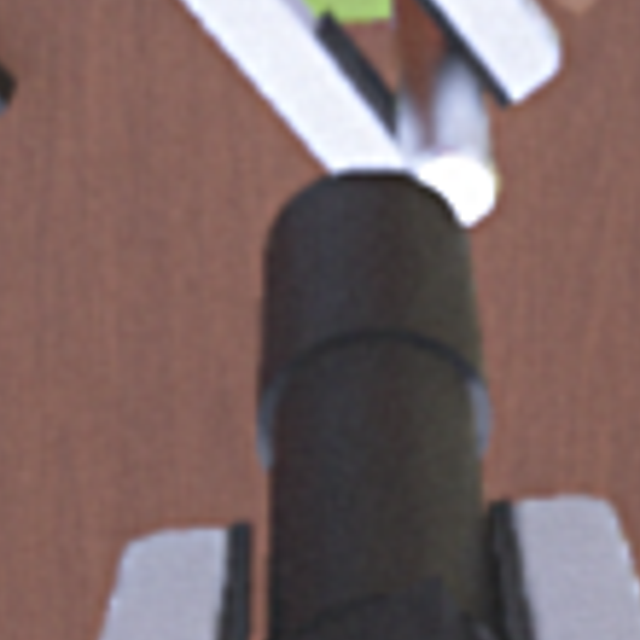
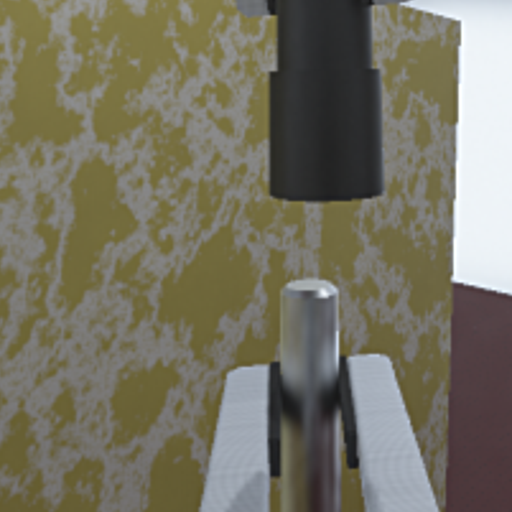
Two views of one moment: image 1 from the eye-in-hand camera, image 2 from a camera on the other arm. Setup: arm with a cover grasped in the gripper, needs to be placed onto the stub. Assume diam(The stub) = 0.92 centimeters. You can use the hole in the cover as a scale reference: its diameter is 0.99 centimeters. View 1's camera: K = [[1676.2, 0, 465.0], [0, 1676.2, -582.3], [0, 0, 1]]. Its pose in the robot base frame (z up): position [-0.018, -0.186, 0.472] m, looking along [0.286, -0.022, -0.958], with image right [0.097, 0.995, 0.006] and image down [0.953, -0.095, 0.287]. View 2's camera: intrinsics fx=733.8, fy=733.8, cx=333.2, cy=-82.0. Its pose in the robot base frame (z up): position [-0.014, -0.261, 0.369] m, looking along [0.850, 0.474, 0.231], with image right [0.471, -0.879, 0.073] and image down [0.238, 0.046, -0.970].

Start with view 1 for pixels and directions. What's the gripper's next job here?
Move the cover 8 mm right and 7 mm away from the camera. Then push it straight on.
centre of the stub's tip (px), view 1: [450, 192]
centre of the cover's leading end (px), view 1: [367, 252]
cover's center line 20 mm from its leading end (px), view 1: [374, 445]
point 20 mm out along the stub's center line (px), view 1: [469, 354]
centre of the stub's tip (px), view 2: [308, 284]
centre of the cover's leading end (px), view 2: [327, 193]
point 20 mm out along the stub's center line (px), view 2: [307, 155]
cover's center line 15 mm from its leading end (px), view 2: [325, 93]
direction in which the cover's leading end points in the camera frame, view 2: [0.02, 0.97, -0.23]
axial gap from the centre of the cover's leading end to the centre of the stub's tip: 15 mm
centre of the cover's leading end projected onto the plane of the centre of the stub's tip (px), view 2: [328, 301]
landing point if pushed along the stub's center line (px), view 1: [362, 138]
